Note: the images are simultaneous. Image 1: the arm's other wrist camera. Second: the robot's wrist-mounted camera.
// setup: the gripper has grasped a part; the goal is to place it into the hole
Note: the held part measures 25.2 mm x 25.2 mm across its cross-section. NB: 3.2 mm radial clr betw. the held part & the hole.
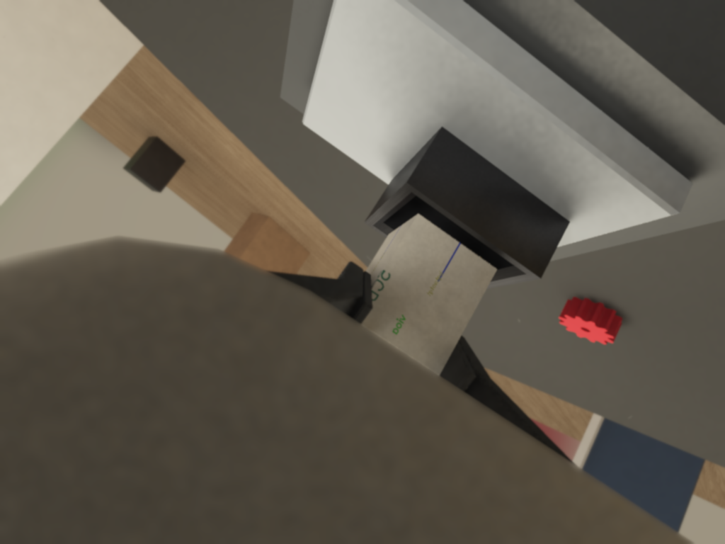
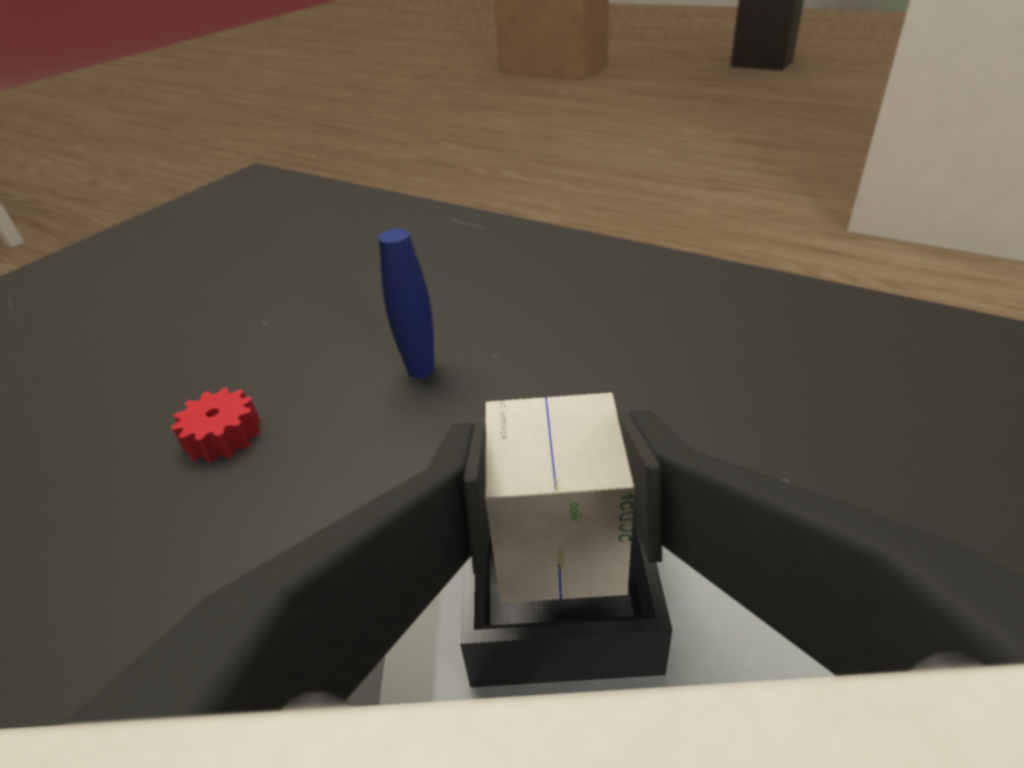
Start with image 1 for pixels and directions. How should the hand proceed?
It's lined up and straight, so push it straight in.
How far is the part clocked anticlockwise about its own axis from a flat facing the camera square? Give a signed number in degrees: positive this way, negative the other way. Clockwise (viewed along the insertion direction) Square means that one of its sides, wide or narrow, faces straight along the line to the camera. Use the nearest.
-15
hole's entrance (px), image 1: x=440, y=247
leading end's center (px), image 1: x=438, y=249
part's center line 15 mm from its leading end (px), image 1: x=412, y=294
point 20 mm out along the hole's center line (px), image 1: x=406, y=306
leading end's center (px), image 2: x=558, y=547
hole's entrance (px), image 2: x=557, y=548
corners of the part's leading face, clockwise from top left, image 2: x=498, y=505, x=608, y=498, x=627, y=595, x=500, y=603
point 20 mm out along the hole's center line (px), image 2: x=554, y=486
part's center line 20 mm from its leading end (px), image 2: x=555, y=483
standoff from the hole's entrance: 1.4 mm
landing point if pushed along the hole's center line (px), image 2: x=558, y=551
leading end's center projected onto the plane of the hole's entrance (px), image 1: x=441, y=246
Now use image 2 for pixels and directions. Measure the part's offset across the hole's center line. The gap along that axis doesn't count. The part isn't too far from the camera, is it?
No, it isn't.
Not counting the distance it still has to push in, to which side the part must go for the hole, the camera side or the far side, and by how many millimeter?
To the far side, 0.6 mm.
